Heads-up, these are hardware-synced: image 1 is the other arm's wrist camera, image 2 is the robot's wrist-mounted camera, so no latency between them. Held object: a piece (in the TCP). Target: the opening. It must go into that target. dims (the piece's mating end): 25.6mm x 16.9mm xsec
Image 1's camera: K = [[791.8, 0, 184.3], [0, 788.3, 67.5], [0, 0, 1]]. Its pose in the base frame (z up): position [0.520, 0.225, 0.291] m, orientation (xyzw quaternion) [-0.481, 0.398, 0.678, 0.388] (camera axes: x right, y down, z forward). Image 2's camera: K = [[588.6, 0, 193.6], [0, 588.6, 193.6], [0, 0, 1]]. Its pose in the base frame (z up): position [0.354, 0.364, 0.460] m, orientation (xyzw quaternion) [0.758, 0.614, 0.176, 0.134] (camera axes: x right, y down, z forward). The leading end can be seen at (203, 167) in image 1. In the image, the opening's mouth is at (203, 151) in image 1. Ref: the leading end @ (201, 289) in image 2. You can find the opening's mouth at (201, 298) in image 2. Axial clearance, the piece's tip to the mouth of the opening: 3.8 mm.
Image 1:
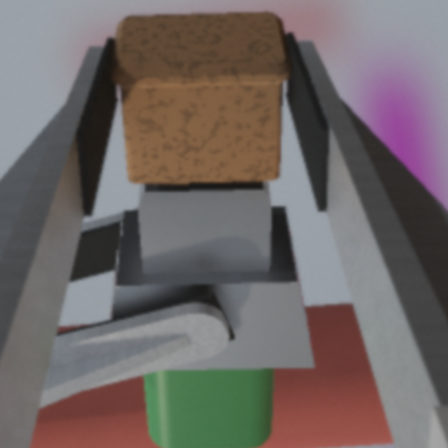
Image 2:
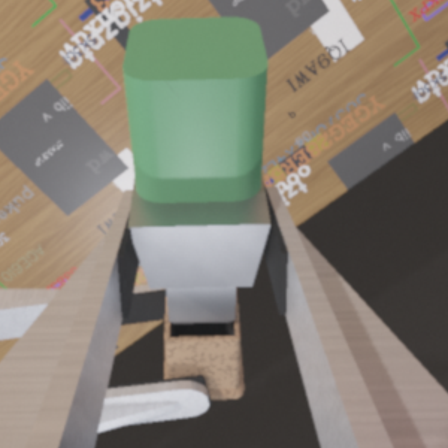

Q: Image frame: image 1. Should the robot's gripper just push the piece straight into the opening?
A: Yes. It's lined up and straight, so slide it straight in.

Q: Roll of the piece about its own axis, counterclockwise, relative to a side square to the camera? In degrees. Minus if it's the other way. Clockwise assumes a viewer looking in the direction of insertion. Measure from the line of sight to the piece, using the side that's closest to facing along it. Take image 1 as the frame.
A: 0
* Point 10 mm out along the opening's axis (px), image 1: (204, 191)
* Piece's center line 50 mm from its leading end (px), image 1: (208, 339)
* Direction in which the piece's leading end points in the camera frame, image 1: [-0.03, -0.86, -0.50]
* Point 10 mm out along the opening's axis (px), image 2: (200, 273)
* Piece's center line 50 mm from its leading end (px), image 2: (197, 134)
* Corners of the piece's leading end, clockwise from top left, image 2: (174, 260), (226, 259), (231, 322), (172, 323)
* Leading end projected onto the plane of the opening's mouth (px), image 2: (201, 298)
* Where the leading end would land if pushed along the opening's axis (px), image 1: (203, 151)

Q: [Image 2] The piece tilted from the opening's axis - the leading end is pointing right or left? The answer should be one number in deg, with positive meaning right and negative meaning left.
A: 0
